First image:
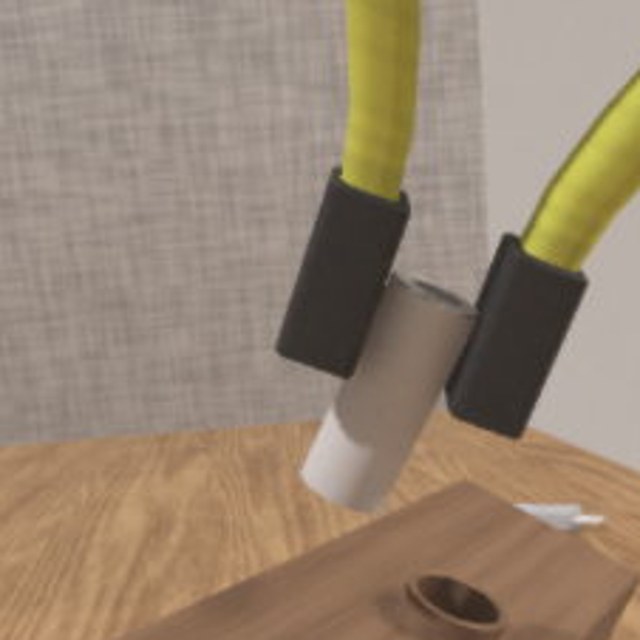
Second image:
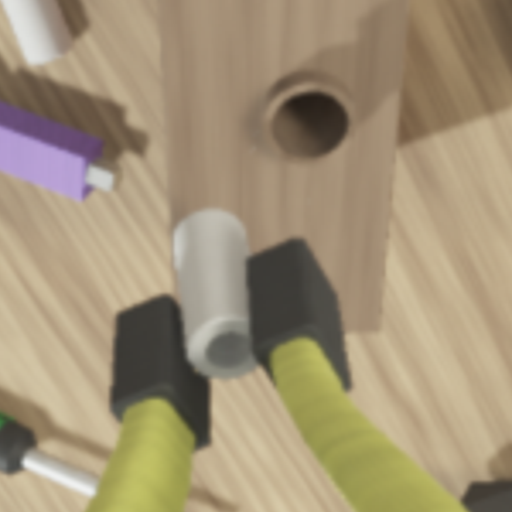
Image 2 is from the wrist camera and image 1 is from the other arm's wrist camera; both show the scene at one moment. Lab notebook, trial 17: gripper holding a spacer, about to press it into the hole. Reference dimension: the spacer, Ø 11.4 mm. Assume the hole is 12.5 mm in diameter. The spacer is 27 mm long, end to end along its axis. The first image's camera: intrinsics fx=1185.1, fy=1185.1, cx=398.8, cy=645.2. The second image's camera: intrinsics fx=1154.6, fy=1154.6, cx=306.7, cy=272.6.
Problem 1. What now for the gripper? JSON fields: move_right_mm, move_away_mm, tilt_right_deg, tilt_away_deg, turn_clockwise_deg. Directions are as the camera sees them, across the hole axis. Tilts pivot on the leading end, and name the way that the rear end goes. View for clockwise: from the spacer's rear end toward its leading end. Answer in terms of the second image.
{"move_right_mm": 18.1, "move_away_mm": -11.6, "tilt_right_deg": -3, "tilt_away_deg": 1, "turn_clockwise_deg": 0}
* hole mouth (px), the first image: x=458, y=599
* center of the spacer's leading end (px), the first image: x=343, y=489
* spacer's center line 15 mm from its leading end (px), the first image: x=393, y=384
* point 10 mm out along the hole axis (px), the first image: x=487, y=537
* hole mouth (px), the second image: x=310, y=125
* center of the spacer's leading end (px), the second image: x=209, y=240
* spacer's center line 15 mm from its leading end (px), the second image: x=219, y=297
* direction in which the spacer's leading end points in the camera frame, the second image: [-0.16, -0.58, 0.79]
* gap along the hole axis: 11 mm
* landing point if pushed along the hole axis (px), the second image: x=207, y=200
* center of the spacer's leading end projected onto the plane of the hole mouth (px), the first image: x=313, y=563
